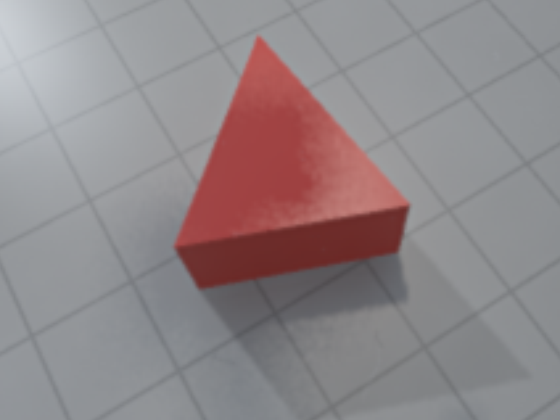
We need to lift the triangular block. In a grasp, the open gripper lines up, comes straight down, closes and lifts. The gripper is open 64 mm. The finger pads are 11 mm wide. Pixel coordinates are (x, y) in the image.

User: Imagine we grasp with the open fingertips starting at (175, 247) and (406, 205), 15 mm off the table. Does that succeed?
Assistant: Yes
